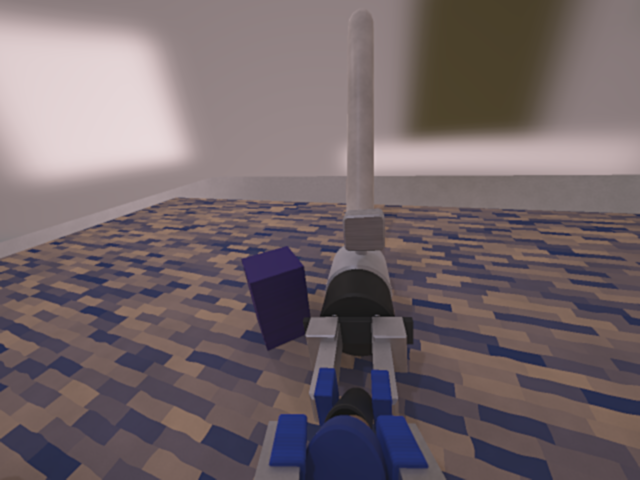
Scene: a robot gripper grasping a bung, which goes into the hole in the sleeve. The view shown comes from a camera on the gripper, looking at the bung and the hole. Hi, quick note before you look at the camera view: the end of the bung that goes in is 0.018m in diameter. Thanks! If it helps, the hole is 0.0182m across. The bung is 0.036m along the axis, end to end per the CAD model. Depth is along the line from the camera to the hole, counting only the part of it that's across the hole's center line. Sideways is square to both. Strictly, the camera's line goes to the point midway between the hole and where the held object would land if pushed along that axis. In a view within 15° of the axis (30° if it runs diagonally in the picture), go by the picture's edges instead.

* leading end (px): (355, 436)
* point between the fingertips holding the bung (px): (341, 449)
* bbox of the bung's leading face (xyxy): [338, 415, 372, 459]
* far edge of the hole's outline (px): (338, 454)
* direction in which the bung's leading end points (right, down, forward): [0.24, 0.40, 0.89]
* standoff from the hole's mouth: 6 mm
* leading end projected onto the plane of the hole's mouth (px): (356, 431)
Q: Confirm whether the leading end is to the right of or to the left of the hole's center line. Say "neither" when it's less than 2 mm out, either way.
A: right
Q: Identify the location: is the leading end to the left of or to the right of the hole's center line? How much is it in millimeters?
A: 4 mm right
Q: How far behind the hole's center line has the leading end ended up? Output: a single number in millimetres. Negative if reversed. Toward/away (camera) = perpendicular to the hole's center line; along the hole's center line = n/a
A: -3
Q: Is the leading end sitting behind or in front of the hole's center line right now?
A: in front
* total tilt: 0°
